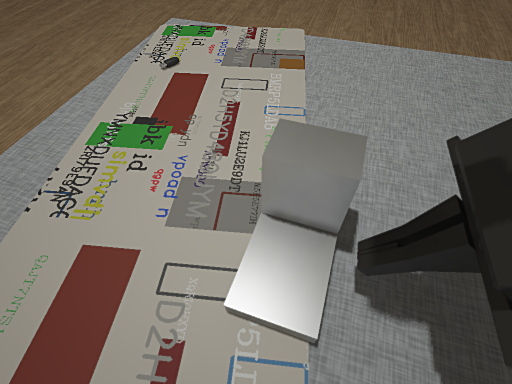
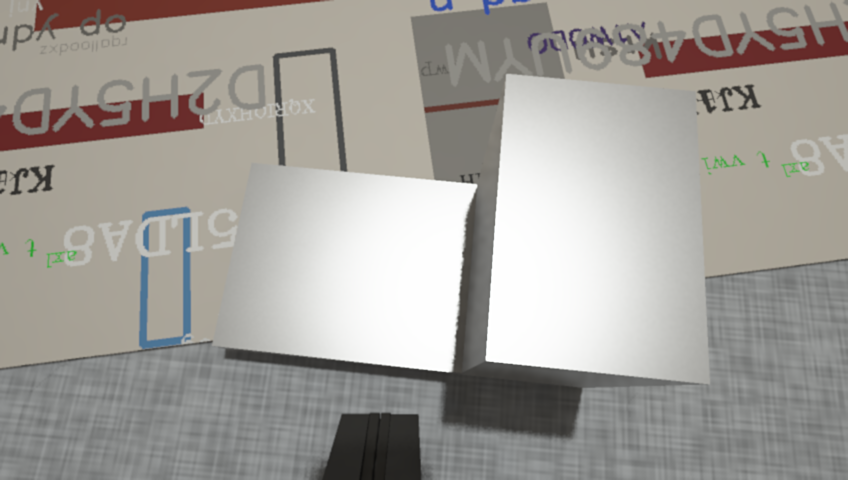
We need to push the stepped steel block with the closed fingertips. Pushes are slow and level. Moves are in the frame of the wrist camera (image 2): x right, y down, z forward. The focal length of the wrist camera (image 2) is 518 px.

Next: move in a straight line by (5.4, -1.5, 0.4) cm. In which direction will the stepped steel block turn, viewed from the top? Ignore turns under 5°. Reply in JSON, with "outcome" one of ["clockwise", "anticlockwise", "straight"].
{"outcome": "anticlockwise"}

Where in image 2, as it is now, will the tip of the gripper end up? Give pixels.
(598, 360)

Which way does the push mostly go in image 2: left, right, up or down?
right

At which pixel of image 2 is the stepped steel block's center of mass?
(496, 262)

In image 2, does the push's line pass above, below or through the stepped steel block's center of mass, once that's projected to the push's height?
Below it
